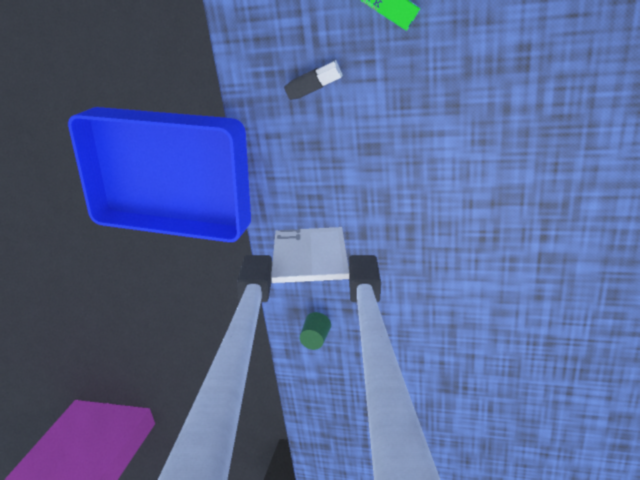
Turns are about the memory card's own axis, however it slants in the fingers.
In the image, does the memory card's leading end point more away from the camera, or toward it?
away

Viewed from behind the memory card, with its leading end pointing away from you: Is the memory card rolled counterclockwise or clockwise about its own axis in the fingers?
counterclockwise
